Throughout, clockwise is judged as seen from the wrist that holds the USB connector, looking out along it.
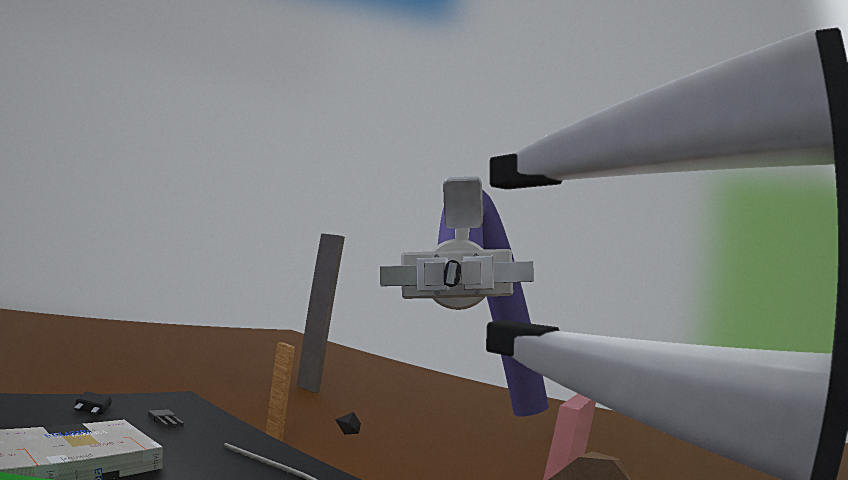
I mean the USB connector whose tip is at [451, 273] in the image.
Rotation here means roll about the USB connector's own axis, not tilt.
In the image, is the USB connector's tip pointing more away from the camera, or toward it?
Toward
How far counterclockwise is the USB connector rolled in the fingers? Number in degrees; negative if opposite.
11
